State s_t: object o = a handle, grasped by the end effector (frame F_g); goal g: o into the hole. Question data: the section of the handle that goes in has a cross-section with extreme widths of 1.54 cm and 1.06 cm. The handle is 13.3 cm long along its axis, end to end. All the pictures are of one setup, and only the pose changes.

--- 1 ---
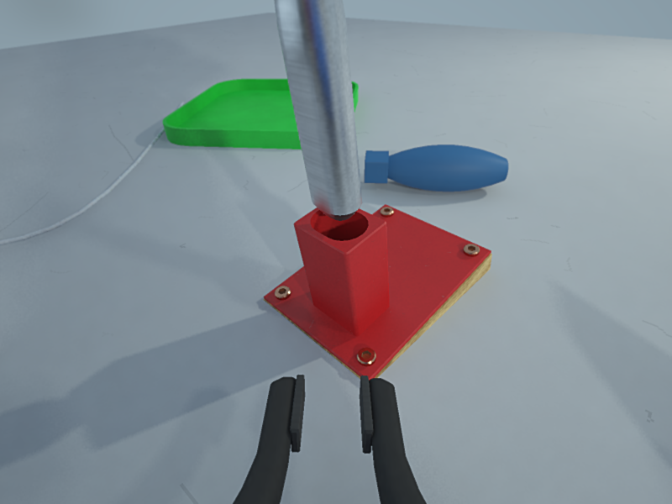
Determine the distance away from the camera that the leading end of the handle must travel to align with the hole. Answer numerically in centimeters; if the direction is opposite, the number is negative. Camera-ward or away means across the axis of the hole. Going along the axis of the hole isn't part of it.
-0.02
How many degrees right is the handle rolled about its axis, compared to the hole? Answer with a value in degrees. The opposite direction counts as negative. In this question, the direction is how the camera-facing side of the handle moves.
0
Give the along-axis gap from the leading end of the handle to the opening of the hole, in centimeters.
0.35 cm

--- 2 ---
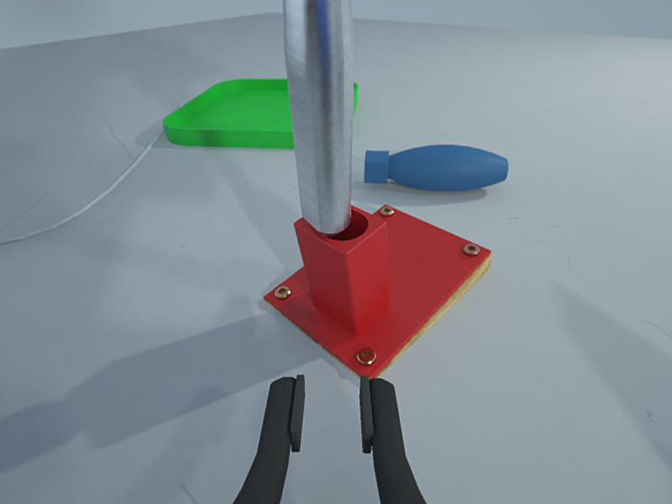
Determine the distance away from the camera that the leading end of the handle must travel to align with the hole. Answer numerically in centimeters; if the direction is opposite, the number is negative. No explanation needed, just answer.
+0.16
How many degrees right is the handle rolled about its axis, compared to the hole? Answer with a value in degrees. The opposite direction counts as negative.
-7
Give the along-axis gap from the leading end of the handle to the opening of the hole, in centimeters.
0.08 cm

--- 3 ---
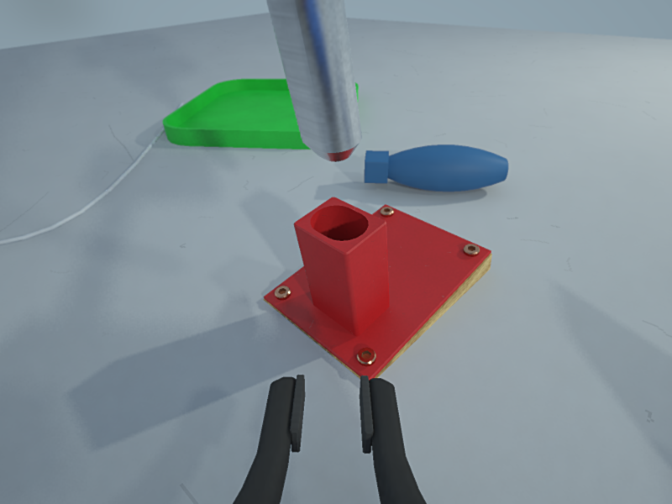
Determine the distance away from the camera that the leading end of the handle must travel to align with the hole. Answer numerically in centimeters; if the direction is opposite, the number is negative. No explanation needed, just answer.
+0.53
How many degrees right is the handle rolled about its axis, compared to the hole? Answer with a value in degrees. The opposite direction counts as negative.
-3
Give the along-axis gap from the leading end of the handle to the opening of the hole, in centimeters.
2.48 cm

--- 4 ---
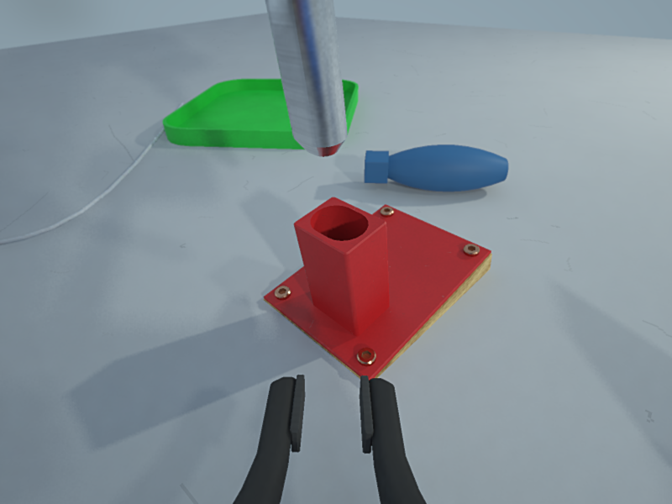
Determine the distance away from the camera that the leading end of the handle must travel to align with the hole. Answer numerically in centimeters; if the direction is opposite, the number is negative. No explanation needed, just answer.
-0.47
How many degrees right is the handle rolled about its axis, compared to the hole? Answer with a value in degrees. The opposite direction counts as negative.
0
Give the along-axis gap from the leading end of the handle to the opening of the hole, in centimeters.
2.10 cm

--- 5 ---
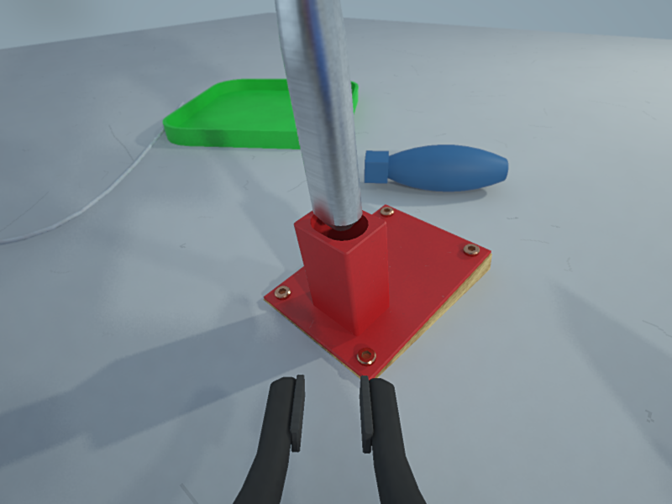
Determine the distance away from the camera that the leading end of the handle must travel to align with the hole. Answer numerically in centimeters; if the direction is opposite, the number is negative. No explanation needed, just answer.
0.00
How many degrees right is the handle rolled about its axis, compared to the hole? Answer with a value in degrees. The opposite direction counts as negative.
0
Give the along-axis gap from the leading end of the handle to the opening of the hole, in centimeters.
0.01 cm
